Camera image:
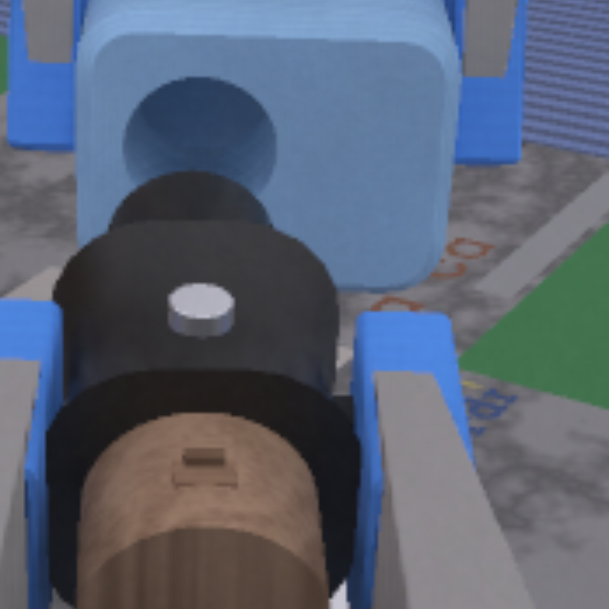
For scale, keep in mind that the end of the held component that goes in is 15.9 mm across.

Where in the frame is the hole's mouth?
(200, 149)

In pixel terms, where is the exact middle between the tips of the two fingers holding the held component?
(206, 409)

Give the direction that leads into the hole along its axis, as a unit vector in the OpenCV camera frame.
[0.00, -0.49, 0.87]

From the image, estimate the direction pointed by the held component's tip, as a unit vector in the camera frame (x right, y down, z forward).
[-0.04, -0.54, 0.84]

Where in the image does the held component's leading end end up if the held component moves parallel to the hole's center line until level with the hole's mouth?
(195, 142)

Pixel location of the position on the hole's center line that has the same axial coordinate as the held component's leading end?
(195, 249)

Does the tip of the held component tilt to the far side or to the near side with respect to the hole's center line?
Near side

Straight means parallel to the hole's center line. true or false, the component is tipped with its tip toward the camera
true

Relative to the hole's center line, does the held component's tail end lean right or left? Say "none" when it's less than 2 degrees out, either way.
Right

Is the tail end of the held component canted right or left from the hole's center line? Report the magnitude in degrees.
2.5 degrees right

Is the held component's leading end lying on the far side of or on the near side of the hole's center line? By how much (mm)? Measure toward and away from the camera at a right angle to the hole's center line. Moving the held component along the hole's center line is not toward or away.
1 mm to the near side
